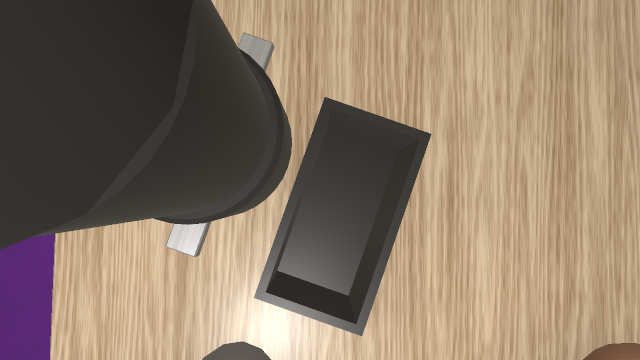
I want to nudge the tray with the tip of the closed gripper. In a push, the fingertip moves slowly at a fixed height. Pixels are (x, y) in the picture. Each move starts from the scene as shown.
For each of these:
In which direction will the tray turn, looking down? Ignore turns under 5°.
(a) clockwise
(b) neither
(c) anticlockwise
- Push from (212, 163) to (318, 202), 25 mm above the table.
b
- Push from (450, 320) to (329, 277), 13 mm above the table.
a
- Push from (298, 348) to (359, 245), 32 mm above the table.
c
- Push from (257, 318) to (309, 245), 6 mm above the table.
b
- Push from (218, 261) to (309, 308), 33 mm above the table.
c
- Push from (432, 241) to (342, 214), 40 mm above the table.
b
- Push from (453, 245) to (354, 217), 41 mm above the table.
b
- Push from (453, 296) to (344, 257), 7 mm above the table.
a
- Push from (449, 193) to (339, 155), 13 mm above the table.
c
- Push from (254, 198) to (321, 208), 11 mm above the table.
b
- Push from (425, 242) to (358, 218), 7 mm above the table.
b
